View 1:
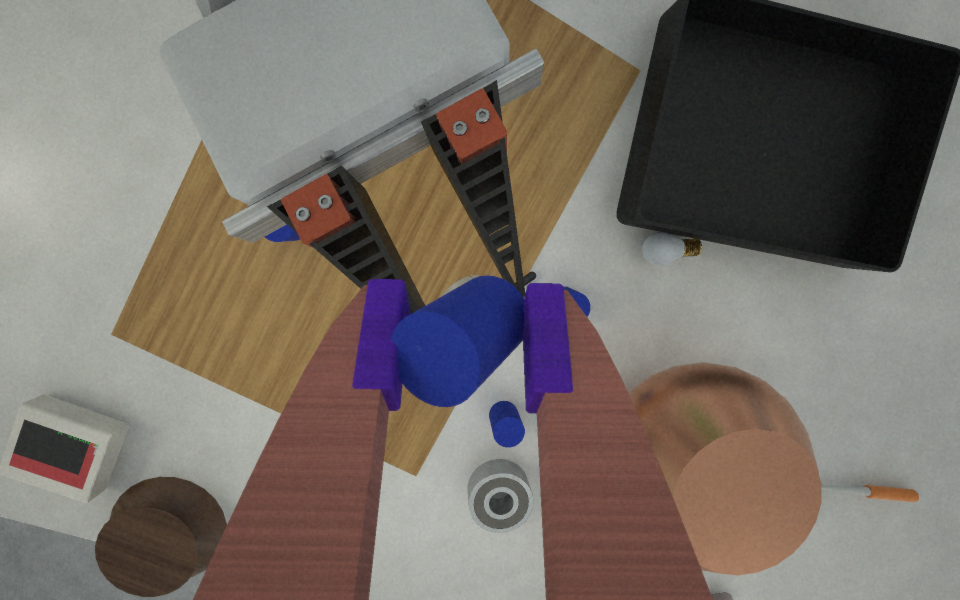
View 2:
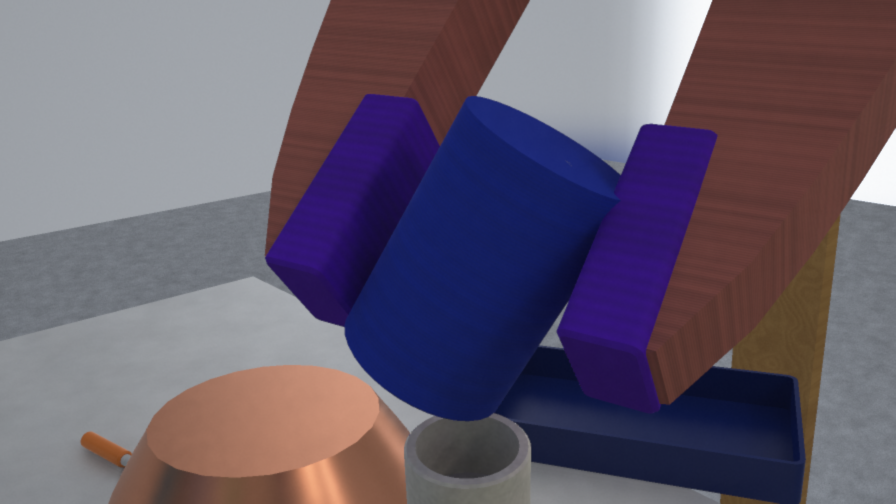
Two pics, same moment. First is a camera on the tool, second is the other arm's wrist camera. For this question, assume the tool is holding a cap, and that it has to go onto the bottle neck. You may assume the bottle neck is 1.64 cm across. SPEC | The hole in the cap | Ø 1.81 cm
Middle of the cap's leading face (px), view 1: (491, 314)
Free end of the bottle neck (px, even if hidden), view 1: (478, 327)
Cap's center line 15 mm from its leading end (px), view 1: (465, 334)
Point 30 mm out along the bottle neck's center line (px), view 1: (480, 342)
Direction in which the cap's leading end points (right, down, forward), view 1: [0.42, -0.29, 0.86]
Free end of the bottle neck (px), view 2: (467, 444)
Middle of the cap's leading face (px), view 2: (423, 361)
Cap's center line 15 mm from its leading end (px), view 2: (483, 259)
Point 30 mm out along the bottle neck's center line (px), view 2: (461, 229)
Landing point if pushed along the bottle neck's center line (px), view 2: (427, 458)
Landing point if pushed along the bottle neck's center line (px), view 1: (489, 310)

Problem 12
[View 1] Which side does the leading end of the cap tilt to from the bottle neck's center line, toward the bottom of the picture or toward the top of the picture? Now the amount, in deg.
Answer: Up, 14 degrees

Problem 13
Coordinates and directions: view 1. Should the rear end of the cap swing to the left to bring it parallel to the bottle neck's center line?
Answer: No

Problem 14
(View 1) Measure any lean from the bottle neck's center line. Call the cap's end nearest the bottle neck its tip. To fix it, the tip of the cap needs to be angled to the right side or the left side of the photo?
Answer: It needs to be angled to the left side.

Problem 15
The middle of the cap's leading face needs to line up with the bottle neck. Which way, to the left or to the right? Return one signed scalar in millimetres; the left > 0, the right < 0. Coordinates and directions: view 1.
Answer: 3.1

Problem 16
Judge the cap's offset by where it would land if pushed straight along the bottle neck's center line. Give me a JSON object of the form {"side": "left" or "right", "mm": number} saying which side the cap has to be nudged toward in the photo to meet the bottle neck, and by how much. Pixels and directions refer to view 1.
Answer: {"side": "left", "mm": 3.1}

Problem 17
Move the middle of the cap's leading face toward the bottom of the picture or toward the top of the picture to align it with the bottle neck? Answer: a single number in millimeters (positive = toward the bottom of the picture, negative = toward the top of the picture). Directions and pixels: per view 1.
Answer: 4.8

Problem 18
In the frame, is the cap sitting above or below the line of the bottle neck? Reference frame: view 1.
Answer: Above
